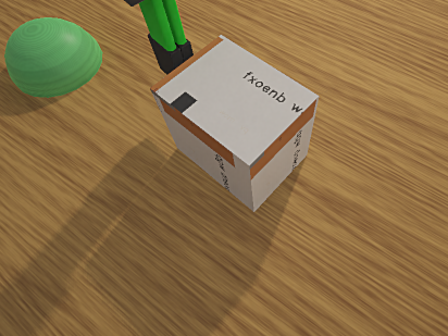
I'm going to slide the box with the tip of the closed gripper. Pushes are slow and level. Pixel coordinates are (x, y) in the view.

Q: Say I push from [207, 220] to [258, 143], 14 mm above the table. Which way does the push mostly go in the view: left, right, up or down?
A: up

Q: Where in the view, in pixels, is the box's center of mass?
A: [238, 125]

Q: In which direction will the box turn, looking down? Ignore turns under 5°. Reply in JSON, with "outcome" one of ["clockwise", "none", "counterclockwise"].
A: {"outcome": "counterclockwise"}
